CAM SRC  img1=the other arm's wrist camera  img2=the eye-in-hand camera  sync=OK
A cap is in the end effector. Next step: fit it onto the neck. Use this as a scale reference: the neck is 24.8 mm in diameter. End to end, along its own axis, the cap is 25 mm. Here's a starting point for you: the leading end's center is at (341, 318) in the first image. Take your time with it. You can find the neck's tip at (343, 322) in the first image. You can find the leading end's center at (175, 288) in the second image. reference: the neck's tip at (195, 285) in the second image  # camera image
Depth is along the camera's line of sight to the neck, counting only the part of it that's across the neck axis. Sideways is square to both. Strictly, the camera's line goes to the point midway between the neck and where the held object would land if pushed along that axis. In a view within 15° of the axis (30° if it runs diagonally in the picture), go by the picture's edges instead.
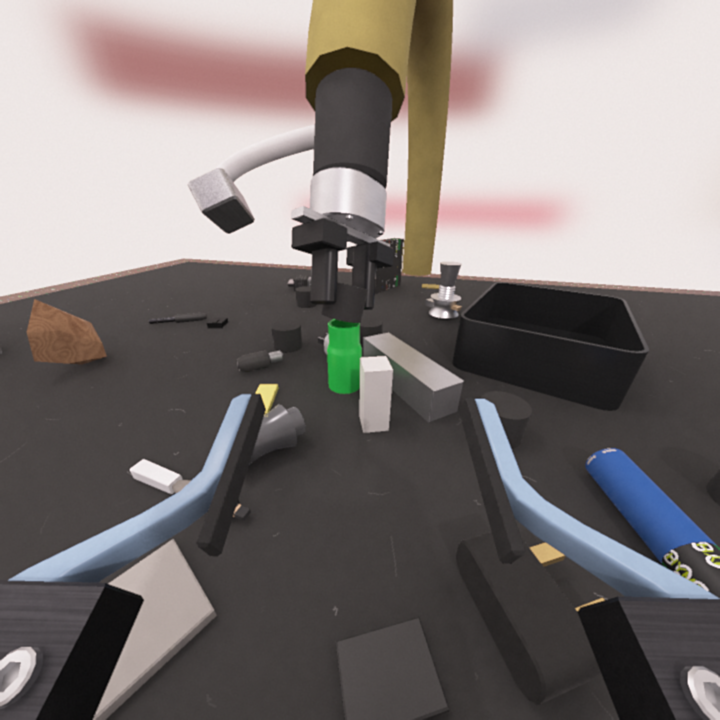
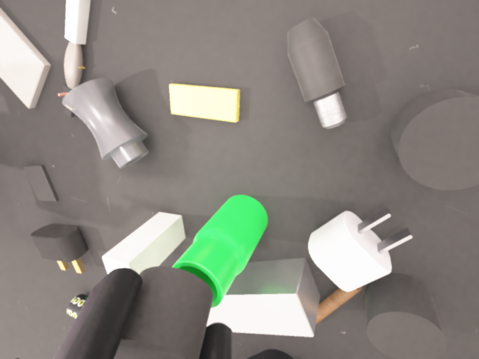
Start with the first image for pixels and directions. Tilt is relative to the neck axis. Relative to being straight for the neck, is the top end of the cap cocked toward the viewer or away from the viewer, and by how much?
Away from the viewer, 13.0°

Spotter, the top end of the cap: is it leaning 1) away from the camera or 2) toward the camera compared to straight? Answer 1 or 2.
1

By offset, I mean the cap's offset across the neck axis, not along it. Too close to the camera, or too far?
Too close.

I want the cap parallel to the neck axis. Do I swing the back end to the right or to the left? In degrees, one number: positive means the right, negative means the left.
-13.3

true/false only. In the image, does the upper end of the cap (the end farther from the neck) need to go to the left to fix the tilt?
true
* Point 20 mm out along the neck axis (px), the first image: (343, 297)
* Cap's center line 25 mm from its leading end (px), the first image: (348, 284)
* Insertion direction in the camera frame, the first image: [-0.01, 0.88, 0.47]
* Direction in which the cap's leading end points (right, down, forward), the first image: [-0.23, 0.94, 0.24]
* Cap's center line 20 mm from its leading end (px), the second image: (155, 343)
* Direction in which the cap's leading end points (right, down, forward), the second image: [0.16, -0.61, 0.78]
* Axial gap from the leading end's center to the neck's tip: 6.0 mm
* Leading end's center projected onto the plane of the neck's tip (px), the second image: (184, 278)
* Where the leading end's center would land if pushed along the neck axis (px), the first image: (341, 325)

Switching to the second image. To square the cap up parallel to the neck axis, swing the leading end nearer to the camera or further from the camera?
Further
